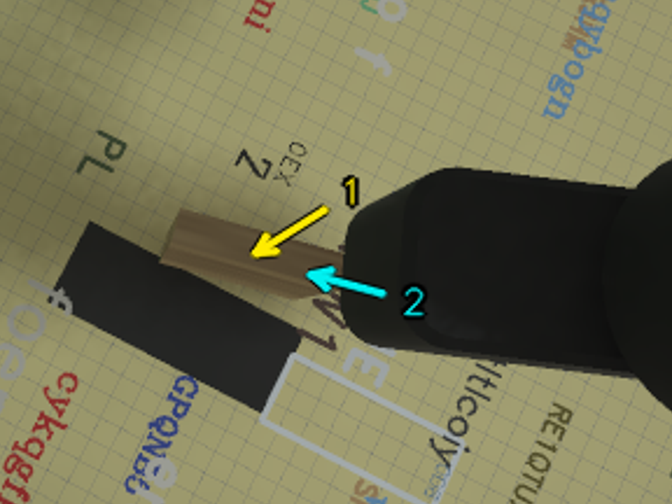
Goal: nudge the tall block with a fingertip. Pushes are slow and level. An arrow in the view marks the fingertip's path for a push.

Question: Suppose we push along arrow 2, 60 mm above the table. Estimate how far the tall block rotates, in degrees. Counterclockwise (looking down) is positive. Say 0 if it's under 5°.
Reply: 0
